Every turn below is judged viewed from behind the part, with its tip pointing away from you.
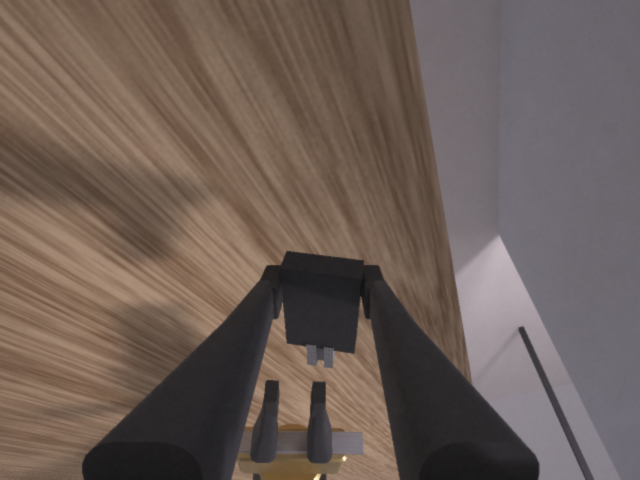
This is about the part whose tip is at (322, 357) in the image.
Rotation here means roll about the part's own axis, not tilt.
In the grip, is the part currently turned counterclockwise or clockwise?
clockwise
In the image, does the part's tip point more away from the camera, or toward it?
away
